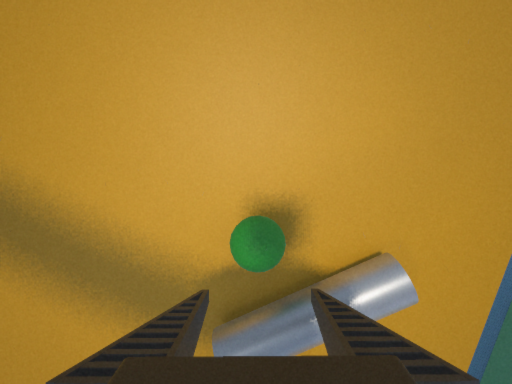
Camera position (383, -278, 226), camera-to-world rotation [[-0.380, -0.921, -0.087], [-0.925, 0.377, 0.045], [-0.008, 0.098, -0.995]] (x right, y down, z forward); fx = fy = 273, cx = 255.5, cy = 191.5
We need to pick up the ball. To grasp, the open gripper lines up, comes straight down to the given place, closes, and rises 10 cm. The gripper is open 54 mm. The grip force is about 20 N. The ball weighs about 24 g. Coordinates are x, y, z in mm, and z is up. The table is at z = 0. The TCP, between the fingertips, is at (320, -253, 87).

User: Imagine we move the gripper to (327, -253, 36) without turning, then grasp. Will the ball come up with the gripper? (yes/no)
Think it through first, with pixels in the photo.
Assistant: Open fingertips: (217, 251) and (293, 251)
Their height above the table: 36 mm
Way in: clear.
The fingers overlap it by 7 mm from their tips.
They meet a corner or a slope.
That's too steep for friction to hold.
Answer: no

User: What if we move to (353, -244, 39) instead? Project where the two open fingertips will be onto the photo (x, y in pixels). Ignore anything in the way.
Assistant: (190, 225) and (267, 224)

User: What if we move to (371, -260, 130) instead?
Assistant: (150, 218) and (302, 216)
